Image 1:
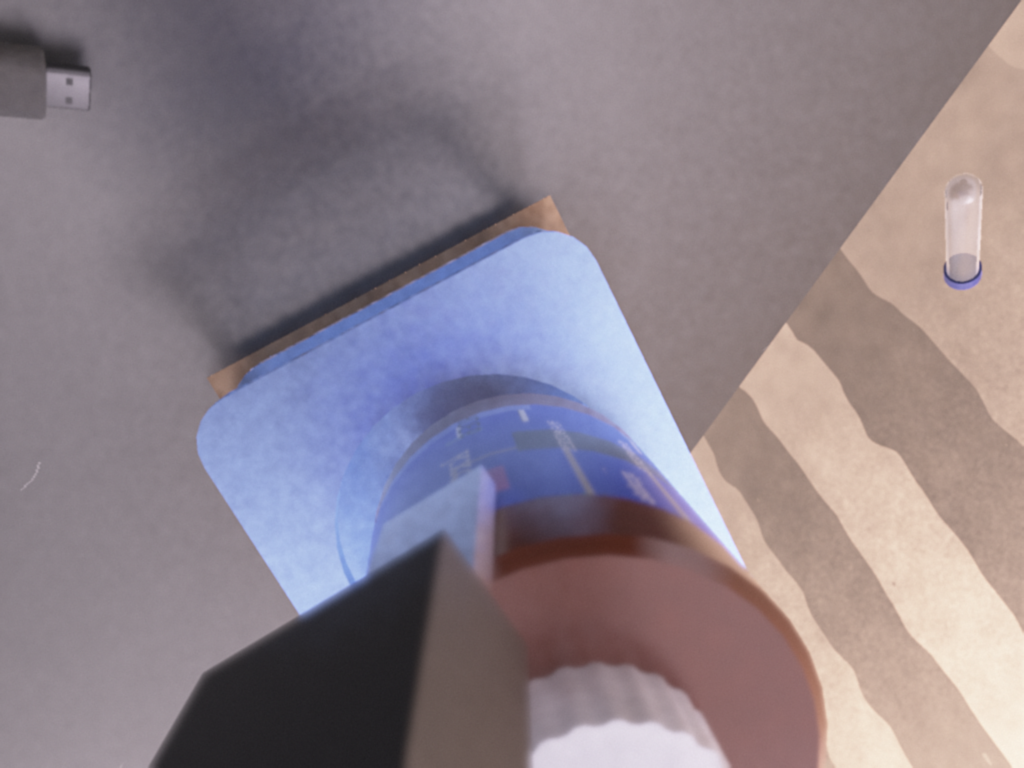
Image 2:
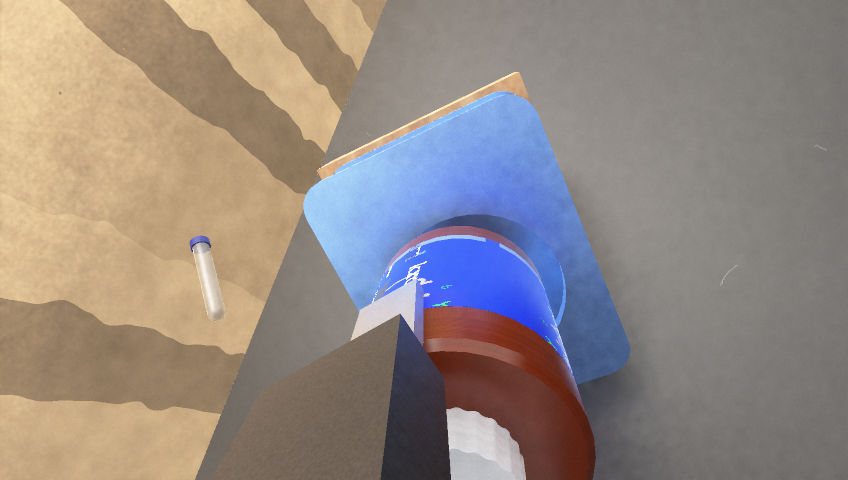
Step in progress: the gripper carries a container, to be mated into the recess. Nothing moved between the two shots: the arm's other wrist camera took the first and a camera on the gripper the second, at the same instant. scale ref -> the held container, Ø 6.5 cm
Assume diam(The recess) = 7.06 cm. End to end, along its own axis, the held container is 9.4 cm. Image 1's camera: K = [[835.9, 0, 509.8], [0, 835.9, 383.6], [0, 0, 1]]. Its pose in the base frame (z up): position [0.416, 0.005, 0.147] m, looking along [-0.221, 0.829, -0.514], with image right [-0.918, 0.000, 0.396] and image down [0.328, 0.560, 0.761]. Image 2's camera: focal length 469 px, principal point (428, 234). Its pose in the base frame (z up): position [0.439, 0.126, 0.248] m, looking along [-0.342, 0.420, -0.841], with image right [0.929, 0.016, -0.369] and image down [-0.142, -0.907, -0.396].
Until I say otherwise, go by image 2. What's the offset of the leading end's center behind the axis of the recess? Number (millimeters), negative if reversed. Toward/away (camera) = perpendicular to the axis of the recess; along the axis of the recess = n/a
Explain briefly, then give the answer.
Image 2: leading end at (460, 302), recess at (477, 297)
Image 1: leading end at (521, 532), recess at (490, 524)
Let g be the gap along the axis, d the offset away from image 2's camera, and s the offset to the right in image 2
s ≈ -6.4 mm
In image 2 it looks 1.8 mm out along the axis: 0.44 g + 0.9 d + 0.03 s = 1.8
In image 1 it looks 3.2 mm out along the axis: 0.38 g - 0.92 d - 0.13 s = 3.2
Solving: g = 5.3 mm, d = -0.4 mm
Final answer: -0.4
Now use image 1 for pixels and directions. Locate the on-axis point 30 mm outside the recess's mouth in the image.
(502, 581)
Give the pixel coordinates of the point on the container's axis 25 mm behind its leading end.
(535, 581)
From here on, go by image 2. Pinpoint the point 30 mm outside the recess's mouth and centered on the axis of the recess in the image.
(477, 336)
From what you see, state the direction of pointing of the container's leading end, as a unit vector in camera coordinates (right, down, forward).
[0.09, -0.32, 0.94]
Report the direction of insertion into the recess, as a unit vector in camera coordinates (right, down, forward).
[0.09, -0.32, 0.94]
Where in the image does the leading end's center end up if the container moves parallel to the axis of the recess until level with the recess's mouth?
(461, 296)
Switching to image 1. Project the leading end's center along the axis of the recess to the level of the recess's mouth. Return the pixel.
(518, 523)
